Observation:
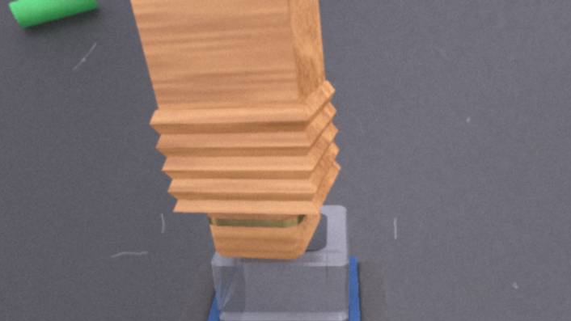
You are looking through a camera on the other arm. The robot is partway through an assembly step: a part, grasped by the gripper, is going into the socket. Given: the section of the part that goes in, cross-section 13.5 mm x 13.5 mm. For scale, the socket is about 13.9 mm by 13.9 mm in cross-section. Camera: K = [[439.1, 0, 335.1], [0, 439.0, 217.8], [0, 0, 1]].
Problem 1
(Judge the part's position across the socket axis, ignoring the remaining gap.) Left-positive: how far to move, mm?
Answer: -2.4 mm
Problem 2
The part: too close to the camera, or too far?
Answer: Too close
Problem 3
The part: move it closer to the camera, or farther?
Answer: Farther
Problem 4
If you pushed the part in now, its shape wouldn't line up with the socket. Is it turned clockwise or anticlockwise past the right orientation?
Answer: It's turned clockwise past it.
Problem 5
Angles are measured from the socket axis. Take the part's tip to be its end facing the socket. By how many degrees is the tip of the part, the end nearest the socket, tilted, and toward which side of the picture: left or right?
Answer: 4° to the right
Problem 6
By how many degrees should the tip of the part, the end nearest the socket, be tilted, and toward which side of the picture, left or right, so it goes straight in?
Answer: 4° to the left
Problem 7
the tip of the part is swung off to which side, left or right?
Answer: right
